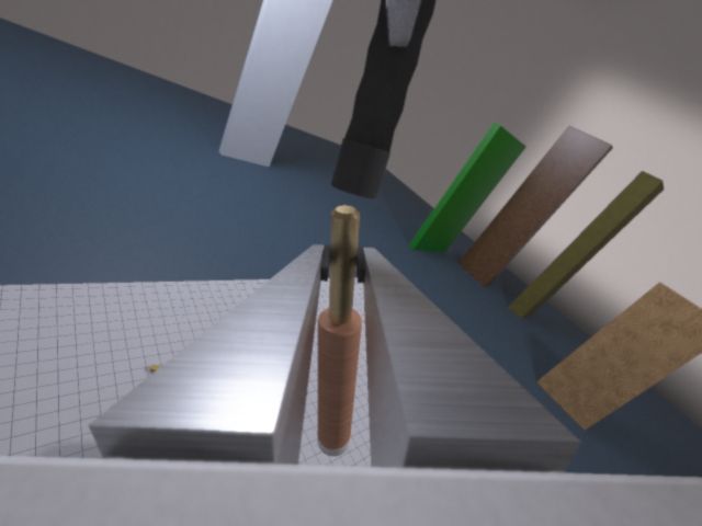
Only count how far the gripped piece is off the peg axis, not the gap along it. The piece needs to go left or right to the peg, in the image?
Left
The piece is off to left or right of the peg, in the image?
Right
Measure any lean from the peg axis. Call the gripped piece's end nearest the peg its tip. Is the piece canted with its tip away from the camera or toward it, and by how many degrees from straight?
Tip toward the camera, 13°
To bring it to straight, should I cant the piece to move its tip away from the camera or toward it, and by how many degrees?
Tip away from the camera, 13°
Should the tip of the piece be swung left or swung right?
It should be swung right.
